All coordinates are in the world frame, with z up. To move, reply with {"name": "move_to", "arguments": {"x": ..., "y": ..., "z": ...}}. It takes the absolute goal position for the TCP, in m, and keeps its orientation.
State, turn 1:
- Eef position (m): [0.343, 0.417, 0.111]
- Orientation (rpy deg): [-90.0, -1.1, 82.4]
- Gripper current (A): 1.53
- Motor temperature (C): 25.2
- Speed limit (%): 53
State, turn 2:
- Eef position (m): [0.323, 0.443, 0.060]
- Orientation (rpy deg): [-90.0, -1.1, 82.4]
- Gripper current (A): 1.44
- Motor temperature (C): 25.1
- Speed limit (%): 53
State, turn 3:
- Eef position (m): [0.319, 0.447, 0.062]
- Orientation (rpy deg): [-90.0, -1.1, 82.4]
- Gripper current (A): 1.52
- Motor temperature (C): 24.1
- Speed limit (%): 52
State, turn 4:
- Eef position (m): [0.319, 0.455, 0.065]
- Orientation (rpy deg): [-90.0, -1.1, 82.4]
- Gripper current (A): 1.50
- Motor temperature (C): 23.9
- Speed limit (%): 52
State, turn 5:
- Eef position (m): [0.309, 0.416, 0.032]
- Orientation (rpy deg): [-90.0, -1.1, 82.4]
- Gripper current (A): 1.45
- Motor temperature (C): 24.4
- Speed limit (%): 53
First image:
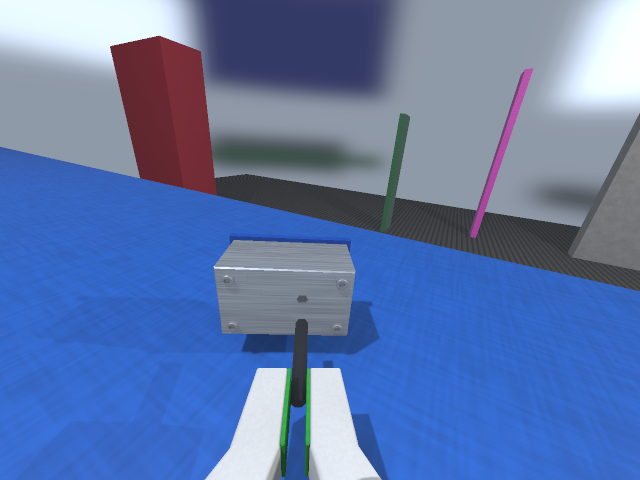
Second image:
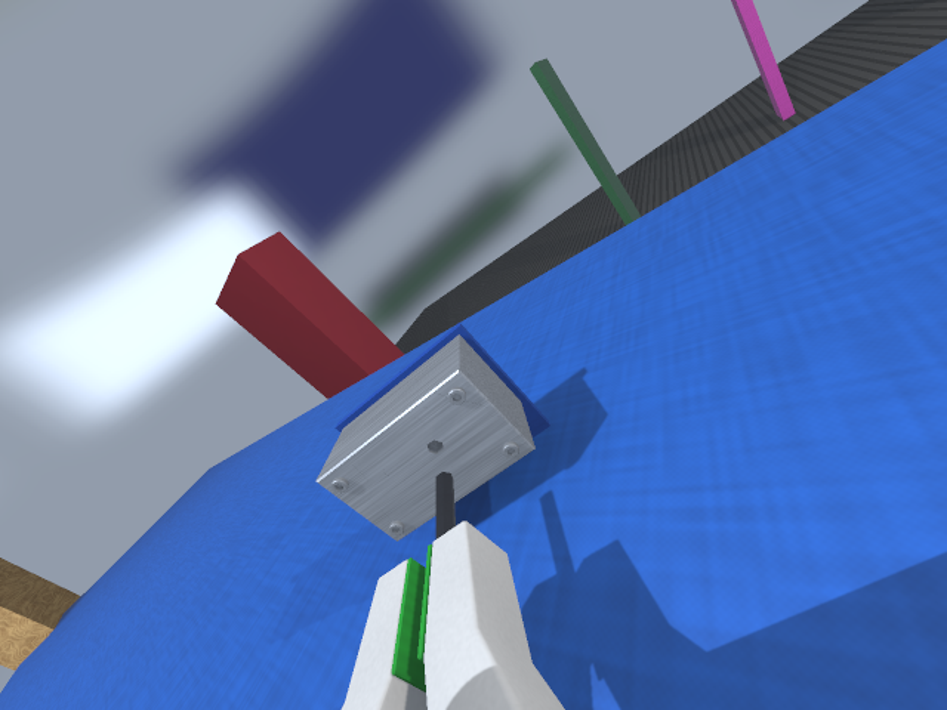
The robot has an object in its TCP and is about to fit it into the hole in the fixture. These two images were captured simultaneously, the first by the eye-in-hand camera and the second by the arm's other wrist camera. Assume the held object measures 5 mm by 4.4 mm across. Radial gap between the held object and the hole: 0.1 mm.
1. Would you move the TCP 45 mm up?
{"name": "move_to", "arguments": {"x": 0.309, "y": 0.416, "z": 0.077}}

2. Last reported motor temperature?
24.4 C

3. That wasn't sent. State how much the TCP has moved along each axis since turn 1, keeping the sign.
[-0.034, -0.001, -0.079]
